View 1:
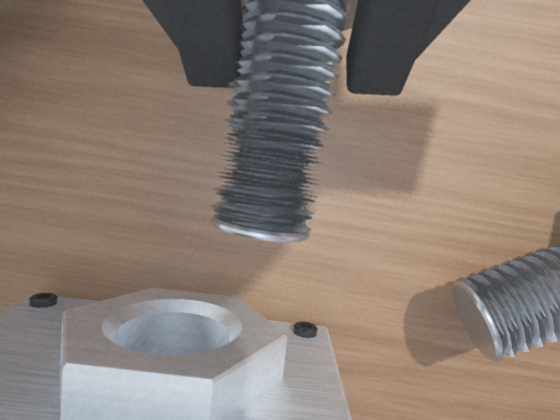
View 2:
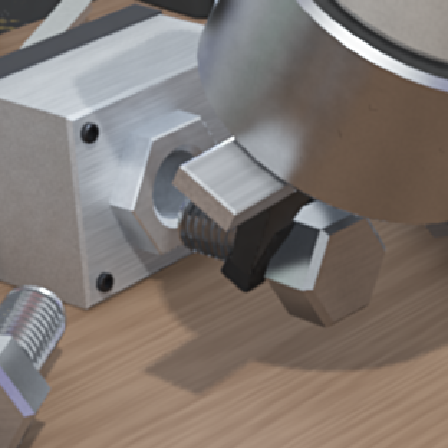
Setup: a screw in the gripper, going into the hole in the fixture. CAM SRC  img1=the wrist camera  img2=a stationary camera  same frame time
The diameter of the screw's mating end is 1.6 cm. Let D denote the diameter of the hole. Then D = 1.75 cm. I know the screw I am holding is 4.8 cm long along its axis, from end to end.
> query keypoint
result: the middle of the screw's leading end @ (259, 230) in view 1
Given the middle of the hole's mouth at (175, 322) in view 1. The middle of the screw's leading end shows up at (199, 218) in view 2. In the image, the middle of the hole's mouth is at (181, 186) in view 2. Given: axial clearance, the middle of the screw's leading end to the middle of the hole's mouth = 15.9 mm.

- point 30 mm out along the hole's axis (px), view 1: (191, 129)
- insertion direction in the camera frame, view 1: [-0.11, 0.99, 0.10]
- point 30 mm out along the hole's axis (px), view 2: (276, 214)
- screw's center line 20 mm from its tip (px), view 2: (260, 239)
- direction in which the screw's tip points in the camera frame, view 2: [-0.82, -0.28, 0.50]
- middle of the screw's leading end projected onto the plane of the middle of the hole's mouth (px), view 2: (149, 203)
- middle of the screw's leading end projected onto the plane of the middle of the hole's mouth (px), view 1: (249, 329)
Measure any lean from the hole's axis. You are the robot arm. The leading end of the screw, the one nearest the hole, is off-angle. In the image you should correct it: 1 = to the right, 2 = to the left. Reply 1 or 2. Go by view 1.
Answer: 1
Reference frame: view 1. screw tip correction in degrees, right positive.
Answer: 3
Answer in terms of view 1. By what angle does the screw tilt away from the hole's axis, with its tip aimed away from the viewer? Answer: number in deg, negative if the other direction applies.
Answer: 1
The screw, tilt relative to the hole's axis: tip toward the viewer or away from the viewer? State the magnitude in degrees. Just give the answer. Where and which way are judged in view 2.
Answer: away, 3°
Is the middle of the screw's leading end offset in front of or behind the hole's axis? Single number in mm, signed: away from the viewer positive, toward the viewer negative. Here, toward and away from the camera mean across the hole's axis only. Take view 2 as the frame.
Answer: -9.9
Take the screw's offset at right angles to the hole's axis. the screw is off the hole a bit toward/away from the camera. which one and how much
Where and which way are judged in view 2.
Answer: toward, 9.9 mm
